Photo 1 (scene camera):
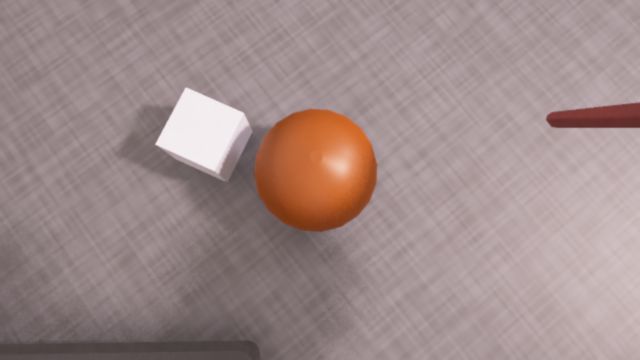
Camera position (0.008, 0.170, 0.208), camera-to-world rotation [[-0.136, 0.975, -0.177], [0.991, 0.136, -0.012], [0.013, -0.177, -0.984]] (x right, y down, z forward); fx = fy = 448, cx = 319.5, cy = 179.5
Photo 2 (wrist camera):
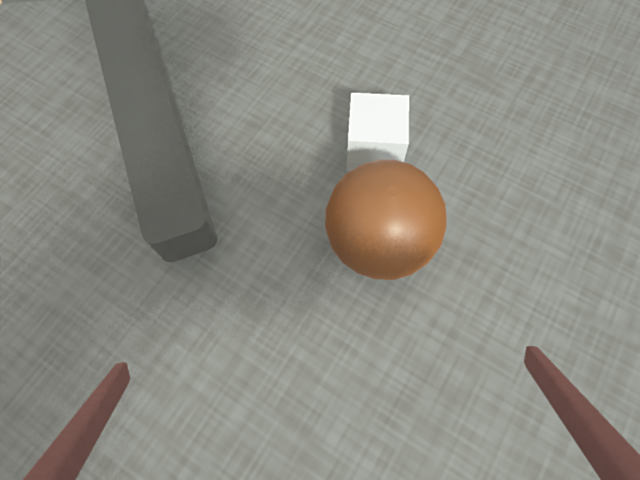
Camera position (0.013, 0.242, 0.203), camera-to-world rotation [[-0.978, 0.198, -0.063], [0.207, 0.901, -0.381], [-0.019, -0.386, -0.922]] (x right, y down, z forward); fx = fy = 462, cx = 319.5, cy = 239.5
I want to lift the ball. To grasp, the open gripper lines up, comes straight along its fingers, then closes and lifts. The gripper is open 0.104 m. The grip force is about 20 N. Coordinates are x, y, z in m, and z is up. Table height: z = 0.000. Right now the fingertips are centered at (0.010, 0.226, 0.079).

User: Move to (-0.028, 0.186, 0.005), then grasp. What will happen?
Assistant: A finger catches its edge, and pushes it aside.
